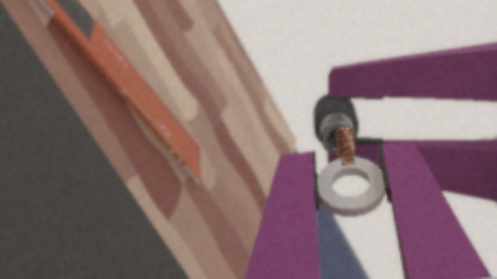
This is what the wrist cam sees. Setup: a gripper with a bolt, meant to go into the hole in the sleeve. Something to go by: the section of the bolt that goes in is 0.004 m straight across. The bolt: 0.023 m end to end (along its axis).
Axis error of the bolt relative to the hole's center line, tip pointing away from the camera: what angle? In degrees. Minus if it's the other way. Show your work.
Tip at (344, 133)
20 mm back along its center line: (352, 203)
If it were straight, that would be at (349, 162)
The difference has a component of 44.2 px further from the camera
At about 4.79 px/mm, that's 44.2 / 4.79 = 9.2 mm
Its rear end leans asin(9.2 / 20) = 27° that way, so its tip points nearer to the camera
Final answer: -27
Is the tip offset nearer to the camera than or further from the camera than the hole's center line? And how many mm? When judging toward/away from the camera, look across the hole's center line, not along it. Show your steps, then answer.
Tip at (344, 133), hole at (338, 139)
Gap along the axis ≈ 4.5 mm
Pushed straight in, it lands at (343, 127)
Its miss has a component of 10.5 px nearer to the camera
Scale that way ≈ 4.21 px/mm
Offset = 10.5 / 4.21 = 2.5 mm
Final answer: Nearer, 2.5 mm
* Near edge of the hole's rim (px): (336, 129)
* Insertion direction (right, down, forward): [-0.05, -0.17, 0.98]
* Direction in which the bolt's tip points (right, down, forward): [-0.08, -0.61, 0.79]
